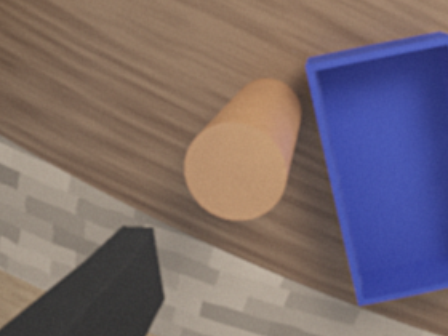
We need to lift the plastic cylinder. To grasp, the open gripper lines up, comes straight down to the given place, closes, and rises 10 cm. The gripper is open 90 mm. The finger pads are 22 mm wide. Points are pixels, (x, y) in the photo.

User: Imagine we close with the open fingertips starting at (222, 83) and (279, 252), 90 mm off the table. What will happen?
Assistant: It's held firmly, and lifts cleanly.
